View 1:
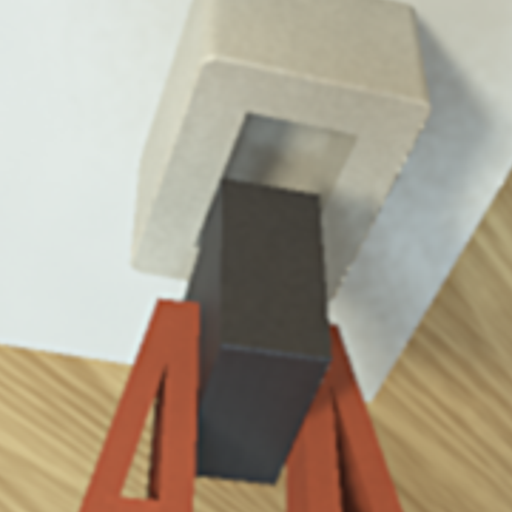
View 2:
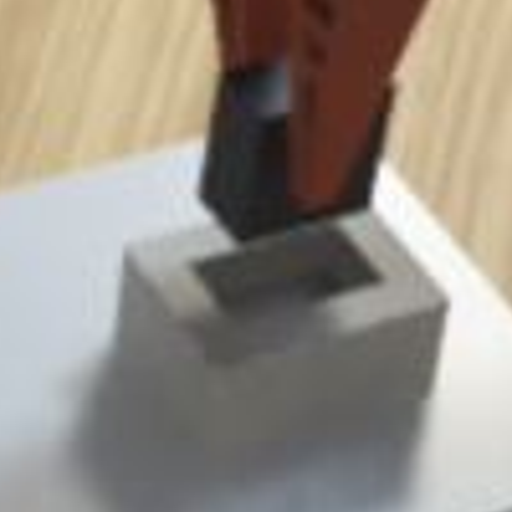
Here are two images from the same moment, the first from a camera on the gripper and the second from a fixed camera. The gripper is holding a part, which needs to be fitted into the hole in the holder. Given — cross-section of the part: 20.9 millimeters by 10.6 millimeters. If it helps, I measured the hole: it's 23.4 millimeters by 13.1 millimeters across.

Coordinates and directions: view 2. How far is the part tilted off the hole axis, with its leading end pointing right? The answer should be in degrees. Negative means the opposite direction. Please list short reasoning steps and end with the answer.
Leading end at (283, 205)
10 mm back along its center line: (294, 148)
If it were straight, that would be at (291, 149)
The difference has a component of 2.7 px right
At about 7.71 px/mm, that's 2.7 / 7.71 = 0.4 mm
Its back end leans asin(0.4 / 10) = 2° that way, so its leading end points left
Answer: -2
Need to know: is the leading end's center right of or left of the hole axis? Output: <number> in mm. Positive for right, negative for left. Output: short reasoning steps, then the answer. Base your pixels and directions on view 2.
Leading end at (283, 205), hole at (286, 272)
Gap along the axis ≈ 9.7 mm
Pushed straight in, it lands at (275, 257)
Its miss has a component of 12.5 px left
Scale that way ≈ 7.55 px/mm
Offset = 12.5 / 7.55 = 1.7 mm
Answer: -1.7
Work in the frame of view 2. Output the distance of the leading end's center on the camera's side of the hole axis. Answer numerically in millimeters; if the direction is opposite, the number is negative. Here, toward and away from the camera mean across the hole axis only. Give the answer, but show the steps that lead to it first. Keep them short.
View 2: leading end at (283, 205), hole at (286, 272)
View 1: leading end at (247, 251), hole at (272, 193)
Let g be the gap along the axis, d the offset away from view 2's camera, and s the offset to the right in view 2
s ≈ -1.7 mm
In view 2 it looks 8.9 mm out along the axis: 0.74 g + 0.67 d = 8.9
In view 1 it looks 6.2 mm out along the axis: 0.73 g - 0.55 d - 0.41 s = 6.2
Solving: g = 9.6 mm, d = 2.7 mm
Answer: -2.7
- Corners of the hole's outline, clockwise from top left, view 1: (246, 111), (359, 135), (296, 266), (193, 247)
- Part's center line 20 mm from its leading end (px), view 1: (249, 400)
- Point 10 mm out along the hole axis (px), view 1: (274, 259)
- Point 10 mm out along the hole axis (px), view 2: (294, 218)
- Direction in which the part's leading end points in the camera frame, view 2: [-0.01, 0.81, 0.59]
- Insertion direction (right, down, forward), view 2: [0.04, 0.80, 0.60]
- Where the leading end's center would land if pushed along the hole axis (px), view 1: (247, 187)
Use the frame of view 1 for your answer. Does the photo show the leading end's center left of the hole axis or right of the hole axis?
Left
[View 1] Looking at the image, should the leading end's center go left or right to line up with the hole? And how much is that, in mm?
Right, 2.9 mm
